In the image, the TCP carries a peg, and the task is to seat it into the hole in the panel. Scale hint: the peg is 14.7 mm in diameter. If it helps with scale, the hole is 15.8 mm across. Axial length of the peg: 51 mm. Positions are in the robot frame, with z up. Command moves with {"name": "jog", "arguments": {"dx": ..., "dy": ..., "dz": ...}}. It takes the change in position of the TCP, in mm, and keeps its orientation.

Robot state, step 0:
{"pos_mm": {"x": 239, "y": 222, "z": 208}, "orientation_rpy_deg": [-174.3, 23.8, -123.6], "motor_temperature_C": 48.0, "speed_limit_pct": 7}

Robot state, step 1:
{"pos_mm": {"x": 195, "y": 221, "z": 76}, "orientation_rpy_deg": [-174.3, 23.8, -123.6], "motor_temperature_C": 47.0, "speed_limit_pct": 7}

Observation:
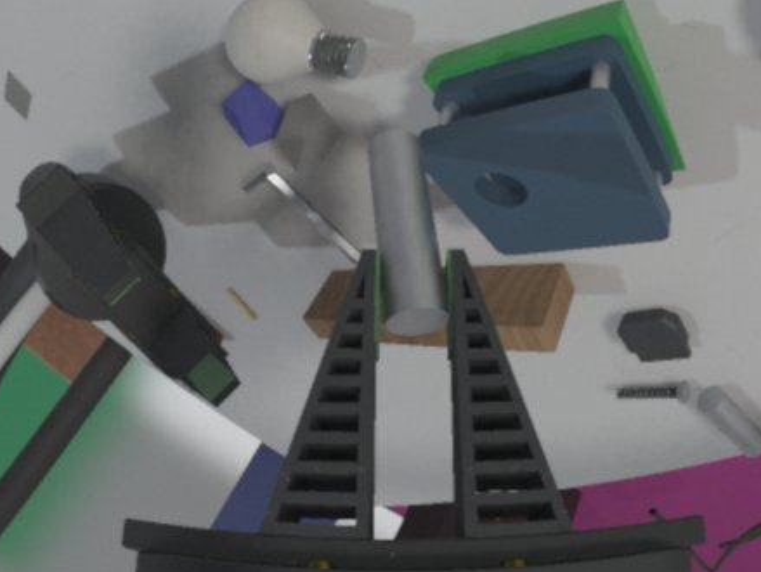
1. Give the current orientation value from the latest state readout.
[-174.3, 23.8, -123.6]
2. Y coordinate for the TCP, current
221 mm
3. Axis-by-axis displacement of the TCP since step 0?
{"x": -44, "y": -1, "z": -132}
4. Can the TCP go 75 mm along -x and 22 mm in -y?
{"name": "jog", "arguments": {"dx": -75, "dy": -22, "dz": 0}}
